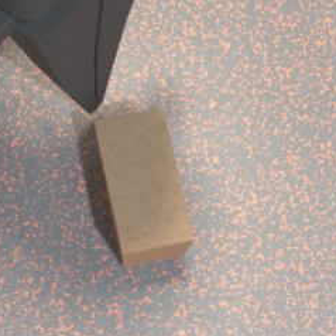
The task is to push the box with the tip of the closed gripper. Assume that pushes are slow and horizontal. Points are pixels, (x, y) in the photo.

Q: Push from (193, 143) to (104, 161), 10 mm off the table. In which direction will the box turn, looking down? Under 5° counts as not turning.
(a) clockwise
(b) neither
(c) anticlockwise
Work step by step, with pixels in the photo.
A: In the photo, it goes mostly left.
The center of mass is at (141, 193). Projected to the push's height, it's at (141, 200).
The push's line passes above the center of mass.
Pushing left, above the center of mass, turns it counterclockwise.
Answer: c
